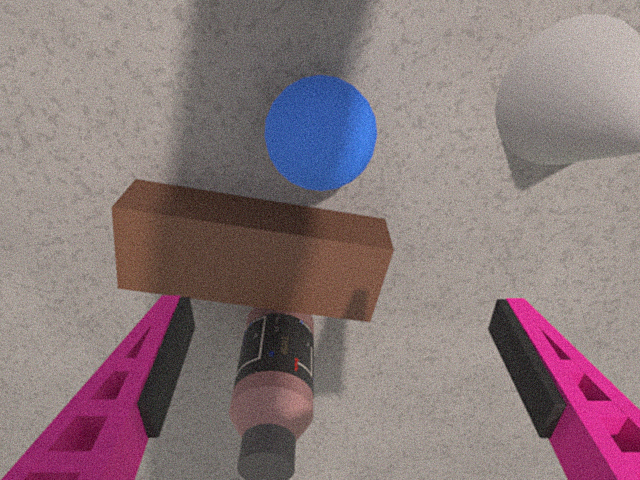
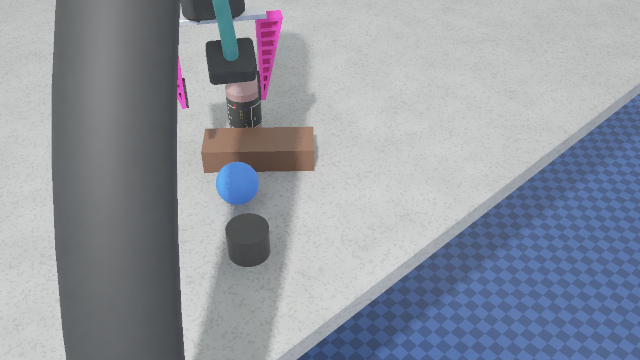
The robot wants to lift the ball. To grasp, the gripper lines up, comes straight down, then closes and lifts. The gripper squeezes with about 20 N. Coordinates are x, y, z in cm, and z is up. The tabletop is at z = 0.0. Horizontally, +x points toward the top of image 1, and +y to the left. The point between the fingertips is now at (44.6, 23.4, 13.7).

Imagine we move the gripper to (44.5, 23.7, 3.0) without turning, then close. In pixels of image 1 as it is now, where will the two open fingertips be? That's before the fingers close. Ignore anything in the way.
(240, 160) and (404, 162)

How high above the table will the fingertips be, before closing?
3.0 cm

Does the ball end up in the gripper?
Yes

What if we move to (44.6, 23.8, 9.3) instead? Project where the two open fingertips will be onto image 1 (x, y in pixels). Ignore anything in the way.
(213, 224) and (436, 227)

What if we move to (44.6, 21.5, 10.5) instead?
(277, 243) and (516, 246)
